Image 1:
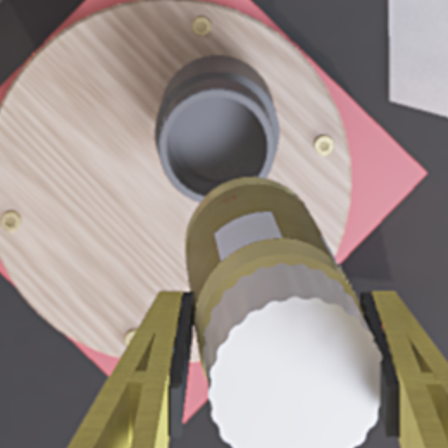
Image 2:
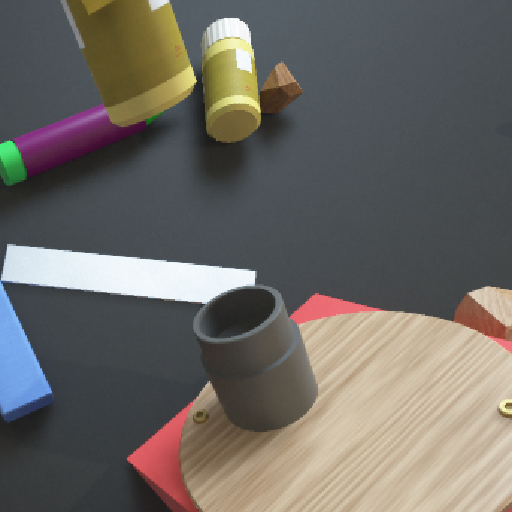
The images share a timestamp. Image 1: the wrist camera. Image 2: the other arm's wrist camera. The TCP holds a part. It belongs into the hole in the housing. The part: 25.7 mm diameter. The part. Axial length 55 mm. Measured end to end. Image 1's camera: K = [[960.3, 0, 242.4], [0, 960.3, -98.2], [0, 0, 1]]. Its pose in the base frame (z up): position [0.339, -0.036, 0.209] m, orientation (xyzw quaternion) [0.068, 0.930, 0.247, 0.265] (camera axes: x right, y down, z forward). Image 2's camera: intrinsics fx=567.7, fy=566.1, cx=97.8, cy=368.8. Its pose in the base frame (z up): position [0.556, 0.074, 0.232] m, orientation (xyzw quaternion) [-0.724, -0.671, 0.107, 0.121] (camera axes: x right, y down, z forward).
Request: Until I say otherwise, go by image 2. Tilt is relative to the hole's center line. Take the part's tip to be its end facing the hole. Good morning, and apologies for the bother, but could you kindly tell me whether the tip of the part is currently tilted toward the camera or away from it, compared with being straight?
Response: Toward

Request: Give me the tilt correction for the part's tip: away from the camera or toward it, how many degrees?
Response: Away from the camera, 5°

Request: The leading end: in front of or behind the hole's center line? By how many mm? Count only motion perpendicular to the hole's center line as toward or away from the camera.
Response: 6.4 mm behind
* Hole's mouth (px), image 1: (217,147)
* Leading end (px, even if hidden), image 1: (249,239)
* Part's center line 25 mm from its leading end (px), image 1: (267,293)
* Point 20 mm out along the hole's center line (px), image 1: (217,169)
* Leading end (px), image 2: (155,108)
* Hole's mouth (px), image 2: (235,312)
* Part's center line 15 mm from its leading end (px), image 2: (134,53)
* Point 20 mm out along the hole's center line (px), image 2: (216,264)
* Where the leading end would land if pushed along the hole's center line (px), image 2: (233,302)
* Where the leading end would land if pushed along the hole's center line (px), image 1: (241,144)

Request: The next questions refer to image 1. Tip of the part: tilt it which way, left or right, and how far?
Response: 5° to the right
